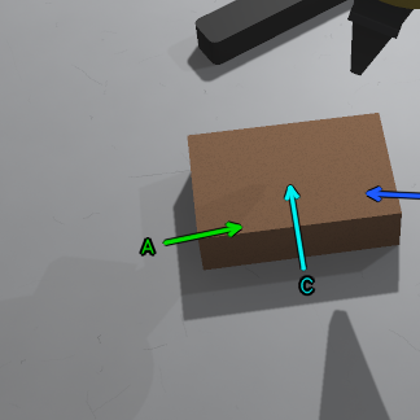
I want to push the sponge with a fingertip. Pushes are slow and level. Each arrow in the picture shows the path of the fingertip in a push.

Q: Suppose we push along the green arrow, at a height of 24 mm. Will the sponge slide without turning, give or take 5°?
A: No.
